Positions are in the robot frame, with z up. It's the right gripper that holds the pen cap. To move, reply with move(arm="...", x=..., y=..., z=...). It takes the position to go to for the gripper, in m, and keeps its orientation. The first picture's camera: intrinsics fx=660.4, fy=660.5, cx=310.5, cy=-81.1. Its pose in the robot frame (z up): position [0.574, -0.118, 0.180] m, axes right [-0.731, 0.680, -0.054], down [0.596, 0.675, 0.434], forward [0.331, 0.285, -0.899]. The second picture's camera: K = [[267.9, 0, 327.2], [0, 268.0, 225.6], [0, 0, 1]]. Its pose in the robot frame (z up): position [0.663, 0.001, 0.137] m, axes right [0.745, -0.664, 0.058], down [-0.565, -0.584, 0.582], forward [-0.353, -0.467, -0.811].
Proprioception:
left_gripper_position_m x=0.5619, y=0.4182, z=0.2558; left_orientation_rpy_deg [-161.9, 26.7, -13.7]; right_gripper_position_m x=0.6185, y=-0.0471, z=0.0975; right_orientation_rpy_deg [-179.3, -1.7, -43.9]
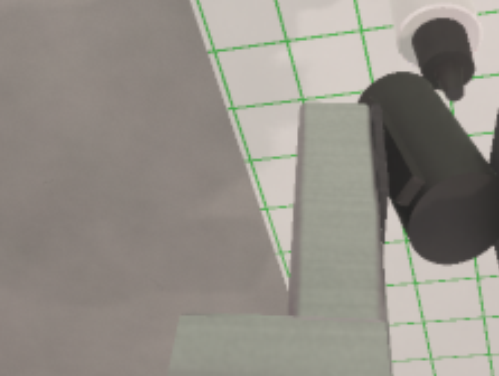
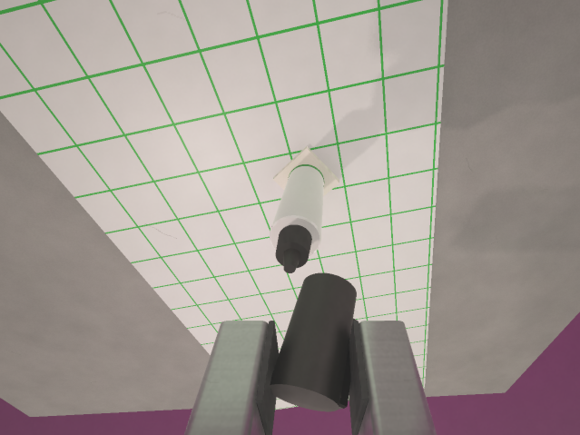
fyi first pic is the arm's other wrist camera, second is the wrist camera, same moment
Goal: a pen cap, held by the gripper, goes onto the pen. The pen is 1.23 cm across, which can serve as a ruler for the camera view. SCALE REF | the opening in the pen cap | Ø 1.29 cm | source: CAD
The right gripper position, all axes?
x=0.6185, y=-0.0471, z=0.0975
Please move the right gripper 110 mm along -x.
move(arm="right", x=0.5085, y=-0.0471, z=0.0975)
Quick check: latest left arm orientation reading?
[-161.9, 26.7, -13.7]
